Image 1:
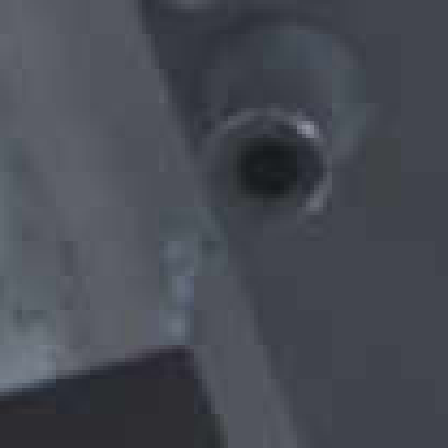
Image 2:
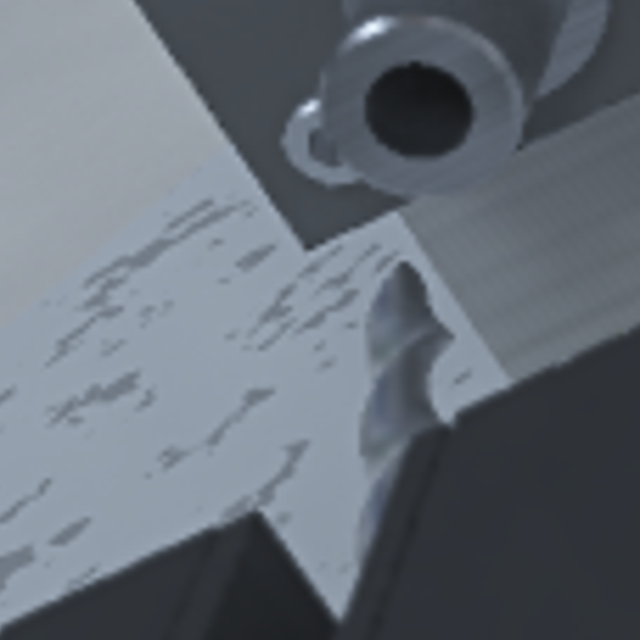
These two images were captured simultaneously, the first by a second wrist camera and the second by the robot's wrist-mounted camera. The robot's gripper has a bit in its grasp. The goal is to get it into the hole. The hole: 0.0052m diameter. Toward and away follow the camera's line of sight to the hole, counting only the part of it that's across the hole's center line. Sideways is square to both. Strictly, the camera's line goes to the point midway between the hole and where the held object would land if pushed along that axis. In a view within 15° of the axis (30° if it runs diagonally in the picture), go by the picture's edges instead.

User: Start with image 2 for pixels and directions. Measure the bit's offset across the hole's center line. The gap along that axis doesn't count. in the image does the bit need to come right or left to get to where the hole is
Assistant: left
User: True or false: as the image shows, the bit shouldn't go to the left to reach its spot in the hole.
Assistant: False
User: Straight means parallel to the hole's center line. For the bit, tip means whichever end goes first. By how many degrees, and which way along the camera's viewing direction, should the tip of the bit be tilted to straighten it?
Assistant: 8.9° toward the camera
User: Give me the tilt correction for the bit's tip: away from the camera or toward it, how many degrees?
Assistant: Toward the camera, 8.9°
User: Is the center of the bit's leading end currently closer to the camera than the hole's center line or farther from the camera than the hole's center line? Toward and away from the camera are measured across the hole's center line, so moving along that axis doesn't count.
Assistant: farther
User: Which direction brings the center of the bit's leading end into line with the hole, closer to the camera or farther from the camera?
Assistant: closer
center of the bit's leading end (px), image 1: (193, 246)
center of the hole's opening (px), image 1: (266, 169)
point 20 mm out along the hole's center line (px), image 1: (231, 288)
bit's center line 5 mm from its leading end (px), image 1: (186, 289)
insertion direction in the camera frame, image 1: [-0.03, -0.33, 0.94]
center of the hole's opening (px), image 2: (419, 111)
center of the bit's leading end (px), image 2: (410, 300)
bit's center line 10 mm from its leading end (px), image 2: (408, 397)
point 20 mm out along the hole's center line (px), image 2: (324, 321)
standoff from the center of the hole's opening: 11.6 mm
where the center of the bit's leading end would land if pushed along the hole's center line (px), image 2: (458, 181)
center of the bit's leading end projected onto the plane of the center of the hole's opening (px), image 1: (216, 180)
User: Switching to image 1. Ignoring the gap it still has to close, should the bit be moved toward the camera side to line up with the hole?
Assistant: Yes
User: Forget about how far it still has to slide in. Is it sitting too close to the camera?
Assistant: No
